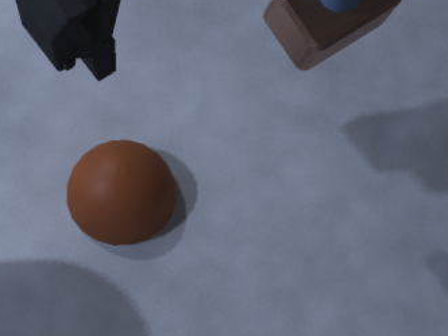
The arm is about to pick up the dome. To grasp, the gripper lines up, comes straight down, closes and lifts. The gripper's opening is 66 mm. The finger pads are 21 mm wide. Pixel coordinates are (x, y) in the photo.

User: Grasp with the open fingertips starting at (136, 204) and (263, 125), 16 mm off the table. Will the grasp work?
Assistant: No.
